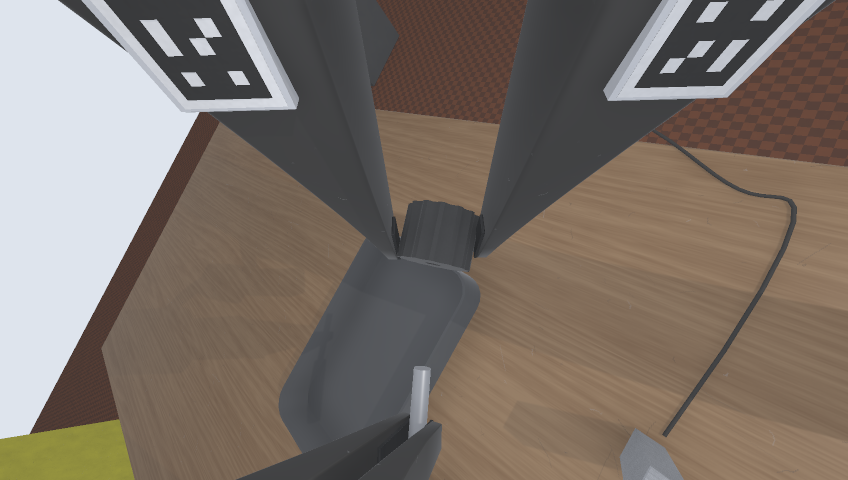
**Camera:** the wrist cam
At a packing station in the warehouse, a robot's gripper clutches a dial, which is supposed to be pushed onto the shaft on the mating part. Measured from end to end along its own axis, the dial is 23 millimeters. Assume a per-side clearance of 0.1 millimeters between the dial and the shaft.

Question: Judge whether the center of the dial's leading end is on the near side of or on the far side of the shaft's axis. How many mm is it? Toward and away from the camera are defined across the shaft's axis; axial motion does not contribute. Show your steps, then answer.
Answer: Leading end at (432, 264), shaft at (422, 368)
Gap along the axis ≈ 39.7 mm
Pushed straight on, it lands at (425, 363)
Its miss has a component of 4.5 px to the far side
Scale that way ≈ 0.68 px/mm
Offset = 4.5 / 0.68 = 6.6 mm
So: 6.6 mm to the far side
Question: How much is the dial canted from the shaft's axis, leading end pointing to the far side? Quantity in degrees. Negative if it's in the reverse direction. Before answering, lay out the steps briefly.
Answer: Leading end at (432, 264)
20 mm back along its center line: (442, 218)
If it were straight, that would be at (436, 217)
The difference has a component of 0.1 px to the near side
At about 0.55 px/mm, that's 0.1 / 0.55 = 0.2 mm
Its rear end leans asin(0.2 / 20) = 1° that way, so its leading end points to the far side
So: 1
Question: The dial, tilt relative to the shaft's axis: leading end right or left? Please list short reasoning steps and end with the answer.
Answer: Leading end at (432, 264)
20 mm back along its center line: (442, 218)
If it were straight, that would be at (436, 217)
The difference has a component of 6.1 px right
At about 2.34 px/mm, that's 6.1 / 2.34 = 2.6 mm
Its rear end leans asin(2.6 / 20) = 7° that way, so its leading end points left
So: Left
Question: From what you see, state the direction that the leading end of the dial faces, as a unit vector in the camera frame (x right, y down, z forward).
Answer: [-0.21, 0.97, -0.14]
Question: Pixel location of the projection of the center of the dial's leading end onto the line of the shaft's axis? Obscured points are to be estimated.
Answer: (430, 262)
